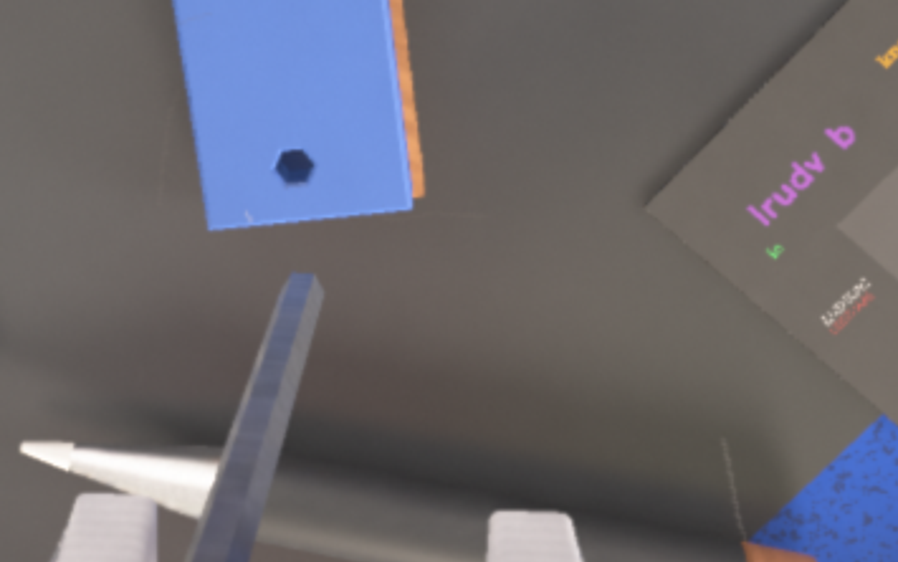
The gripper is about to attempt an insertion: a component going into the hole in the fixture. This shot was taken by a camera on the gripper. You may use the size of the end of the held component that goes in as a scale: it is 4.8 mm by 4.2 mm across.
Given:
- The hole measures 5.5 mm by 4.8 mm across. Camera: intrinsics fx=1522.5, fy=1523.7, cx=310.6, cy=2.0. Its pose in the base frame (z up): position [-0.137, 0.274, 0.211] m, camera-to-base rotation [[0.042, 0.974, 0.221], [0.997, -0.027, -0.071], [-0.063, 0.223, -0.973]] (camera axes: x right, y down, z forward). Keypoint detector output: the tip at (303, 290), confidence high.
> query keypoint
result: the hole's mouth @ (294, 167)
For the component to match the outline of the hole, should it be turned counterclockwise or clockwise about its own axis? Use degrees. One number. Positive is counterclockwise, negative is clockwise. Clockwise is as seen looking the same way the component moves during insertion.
9
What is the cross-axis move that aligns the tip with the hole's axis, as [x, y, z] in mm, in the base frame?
[-1.1, -3.8, 0.0]
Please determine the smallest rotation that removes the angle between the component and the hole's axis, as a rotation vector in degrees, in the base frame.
[-3, 2, 0]
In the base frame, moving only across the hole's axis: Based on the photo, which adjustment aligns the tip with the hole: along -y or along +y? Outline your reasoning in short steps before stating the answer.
Move right ≈ -4.0 mm, along [0.22, 0.97, 0.00]
Move farther from the camera ≈ -0.2 mm, along [0.97, -0.22, 0.00]
y: -4.0 × 0.97 + -0.2 × -0.22 = -3.8 mm
So: -y
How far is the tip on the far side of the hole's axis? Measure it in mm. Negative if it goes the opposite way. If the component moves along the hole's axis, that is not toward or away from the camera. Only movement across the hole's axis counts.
0.2
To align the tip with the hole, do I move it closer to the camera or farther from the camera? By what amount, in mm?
closer, 0.2 mm
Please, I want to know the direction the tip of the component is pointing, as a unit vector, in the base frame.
[0.04, 0.05, -1.00]
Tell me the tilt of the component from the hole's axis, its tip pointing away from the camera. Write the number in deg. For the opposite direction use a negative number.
1
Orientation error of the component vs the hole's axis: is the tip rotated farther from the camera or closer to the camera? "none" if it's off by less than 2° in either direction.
none
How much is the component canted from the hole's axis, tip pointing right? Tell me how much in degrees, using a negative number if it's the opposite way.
3
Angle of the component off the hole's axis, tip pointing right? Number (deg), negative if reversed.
3
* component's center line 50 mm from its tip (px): (227, 528)
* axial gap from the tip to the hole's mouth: 38.3 mm
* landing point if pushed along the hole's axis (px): (322, 174)
